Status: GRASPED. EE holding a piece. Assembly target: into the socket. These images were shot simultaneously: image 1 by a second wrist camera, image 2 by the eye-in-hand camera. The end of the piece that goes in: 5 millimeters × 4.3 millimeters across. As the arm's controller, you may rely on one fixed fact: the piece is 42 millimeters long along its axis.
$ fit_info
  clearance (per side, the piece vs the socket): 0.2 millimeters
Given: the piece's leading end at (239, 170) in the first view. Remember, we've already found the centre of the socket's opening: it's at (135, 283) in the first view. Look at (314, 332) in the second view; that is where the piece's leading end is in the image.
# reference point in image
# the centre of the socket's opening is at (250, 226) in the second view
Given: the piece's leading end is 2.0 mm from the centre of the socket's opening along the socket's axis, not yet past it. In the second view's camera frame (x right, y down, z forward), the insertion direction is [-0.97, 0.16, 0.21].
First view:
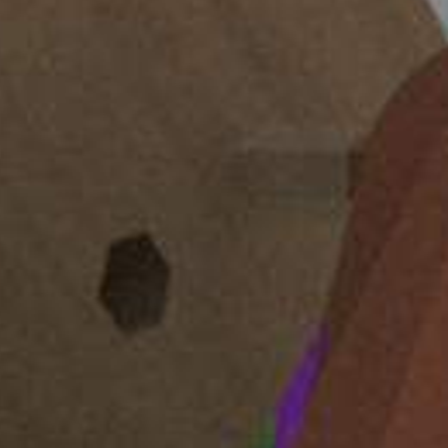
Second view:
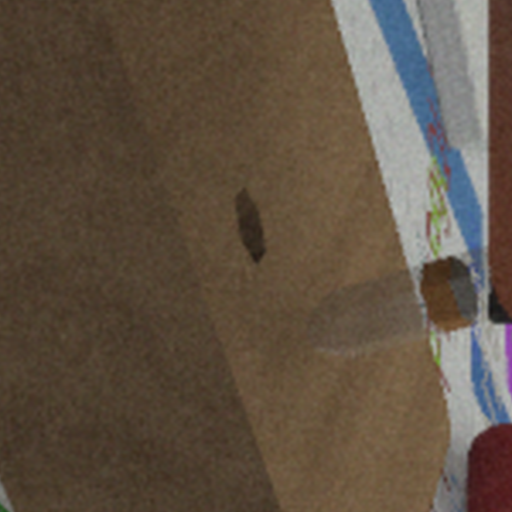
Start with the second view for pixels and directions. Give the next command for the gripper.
Tilt the piece's rear end 4.1 degrees toward the bottom of the picture and 8.7 degrees further from the camera, pivoting on its leading end. Twist it 22.6 degrees clockwise, as seen from its rear end. Shift the piece 8 mm toward the top of the picture and 2 mm nearer to the camera. Then push it straight in.

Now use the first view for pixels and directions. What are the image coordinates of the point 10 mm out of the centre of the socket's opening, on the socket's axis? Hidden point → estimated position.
(282, 256)

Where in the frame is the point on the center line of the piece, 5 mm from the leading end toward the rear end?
(307, 170)

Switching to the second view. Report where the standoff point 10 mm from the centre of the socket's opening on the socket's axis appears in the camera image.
(389, 195)

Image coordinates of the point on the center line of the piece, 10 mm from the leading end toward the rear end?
(442, 296)

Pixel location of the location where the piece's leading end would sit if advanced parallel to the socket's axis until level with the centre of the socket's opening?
(287, 337)

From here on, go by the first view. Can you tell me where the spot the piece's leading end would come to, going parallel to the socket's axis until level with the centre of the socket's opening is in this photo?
(212, 176)
